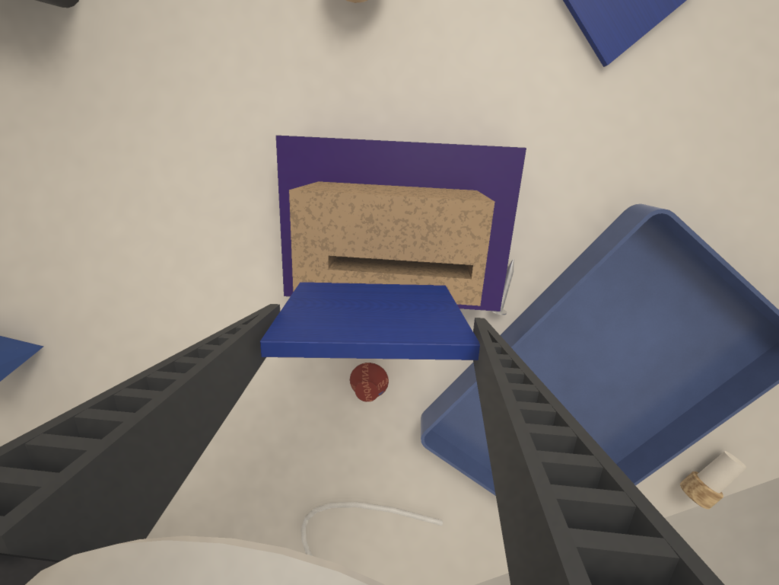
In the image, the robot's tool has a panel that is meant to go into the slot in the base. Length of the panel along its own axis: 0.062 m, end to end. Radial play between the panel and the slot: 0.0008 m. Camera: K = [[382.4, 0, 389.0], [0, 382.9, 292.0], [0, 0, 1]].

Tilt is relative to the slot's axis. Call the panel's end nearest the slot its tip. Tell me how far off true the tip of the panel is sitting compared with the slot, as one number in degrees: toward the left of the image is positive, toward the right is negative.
5.1°

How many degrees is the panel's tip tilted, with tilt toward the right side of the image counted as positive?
-5.1°

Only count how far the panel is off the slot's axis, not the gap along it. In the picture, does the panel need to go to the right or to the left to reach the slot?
It needs to go to the right.

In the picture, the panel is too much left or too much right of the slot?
Too much left

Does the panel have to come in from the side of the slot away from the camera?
Yes

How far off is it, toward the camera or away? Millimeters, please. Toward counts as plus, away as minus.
-10.5 mm

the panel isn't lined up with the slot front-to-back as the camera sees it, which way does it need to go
forward, toward the camera

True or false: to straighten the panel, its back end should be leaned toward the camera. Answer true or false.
false

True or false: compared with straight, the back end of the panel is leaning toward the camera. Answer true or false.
true

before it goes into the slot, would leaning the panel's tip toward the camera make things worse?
no
